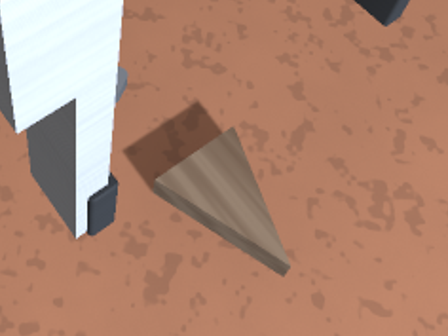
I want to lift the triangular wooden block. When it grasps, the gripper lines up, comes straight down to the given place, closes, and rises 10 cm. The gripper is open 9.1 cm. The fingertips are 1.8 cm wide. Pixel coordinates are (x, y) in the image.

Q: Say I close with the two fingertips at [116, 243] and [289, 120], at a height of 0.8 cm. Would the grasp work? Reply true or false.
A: true
